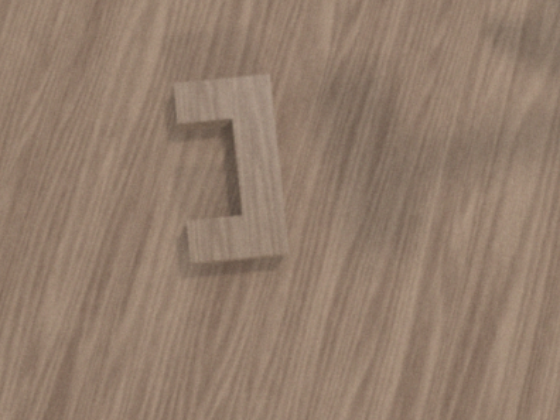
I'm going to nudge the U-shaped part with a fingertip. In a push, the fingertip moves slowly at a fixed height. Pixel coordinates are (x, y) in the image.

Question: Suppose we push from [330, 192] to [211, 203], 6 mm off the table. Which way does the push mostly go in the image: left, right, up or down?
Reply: left

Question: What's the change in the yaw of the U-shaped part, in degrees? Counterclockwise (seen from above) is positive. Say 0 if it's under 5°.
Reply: -34
